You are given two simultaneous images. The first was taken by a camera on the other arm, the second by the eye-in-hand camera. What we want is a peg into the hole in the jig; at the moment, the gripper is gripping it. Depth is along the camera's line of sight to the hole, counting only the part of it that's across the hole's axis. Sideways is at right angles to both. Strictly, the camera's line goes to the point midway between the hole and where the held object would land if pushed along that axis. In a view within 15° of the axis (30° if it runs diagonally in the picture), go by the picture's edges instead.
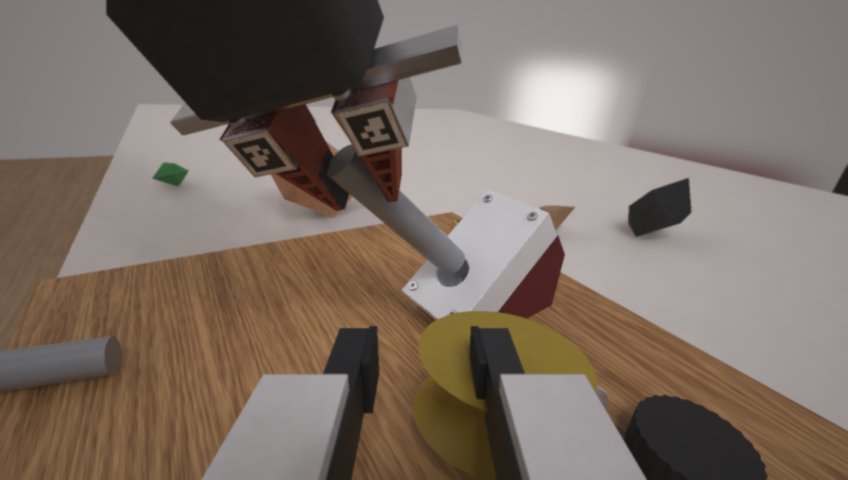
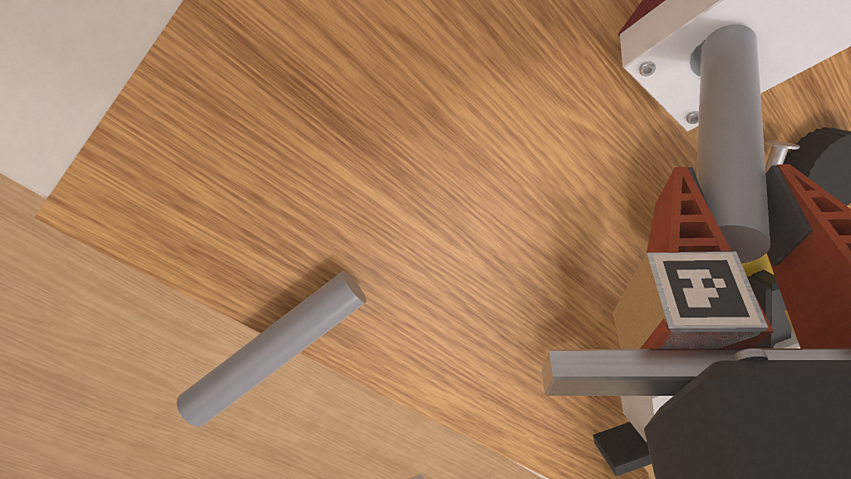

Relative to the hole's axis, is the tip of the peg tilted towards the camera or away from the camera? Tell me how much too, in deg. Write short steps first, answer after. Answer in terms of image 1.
If it were straight, the peg would be seen about 40° from end-on
It's seen about 45° from end-on
Its back end leans 45 - 40 = 5° away from the camera, so its tip points towards the camera
Answer: 5° towards
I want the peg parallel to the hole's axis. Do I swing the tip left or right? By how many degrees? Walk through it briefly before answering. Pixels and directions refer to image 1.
Tip at x=452, y=261
50 mm back along its center line: x=388, y=203
If it were straight, that would be at x=403, y=197
The difference has a component of 16.3 px left
At about 2.44 px/mm, that's 16.3 / 2.44 = 6.7 mm
Its back end leans asin(6.7 / 50) = 8° that way, so its tip points right
Answer: 8° left
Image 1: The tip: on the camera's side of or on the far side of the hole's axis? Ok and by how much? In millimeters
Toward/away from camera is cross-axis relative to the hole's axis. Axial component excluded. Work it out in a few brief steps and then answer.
Image 1: tip at x=452, y=261, hole at x=452, y=271
Image 2: tip at x=728, y=46, hole at x=719, y=58
Let g be the gap along the axis, d the offset away from image 1's camera, and s the offset to the right in image 1
s ≈ 3.0 mm
In image 1 it looks 3.9 mm out along the axis: 0.63 g + 0.78 d - 0.01 s = 3.9
In image 2 it looks -2.3 mm out along the axis: 0.62 g - 0.78 d = -2.3
Solving: g = 1.3 mm, d = 4.0 mm
Answer: 4.0 mm to the far side
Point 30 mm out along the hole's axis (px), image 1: x=425, y=236
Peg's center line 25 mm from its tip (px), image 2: x=729, y=97
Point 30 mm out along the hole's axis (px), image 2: x=736, y=121
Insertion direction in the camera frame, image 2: [0.17, -0.82, 0.55]
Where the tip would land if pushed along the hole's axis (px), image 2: x=727, y=44
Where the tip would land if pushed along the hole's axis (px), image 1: x=453, y=262
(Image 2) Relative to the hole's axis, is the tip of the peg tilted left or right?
Right
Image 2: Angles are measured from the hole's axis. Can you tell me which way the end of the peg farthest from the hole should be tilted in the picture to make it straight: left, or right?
Right
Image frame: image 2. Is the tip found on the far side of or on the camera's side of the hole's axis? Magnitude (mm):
4.0 mm to the camera's side
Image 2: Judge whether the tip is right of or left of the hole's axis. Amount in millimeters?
3.1 mm right
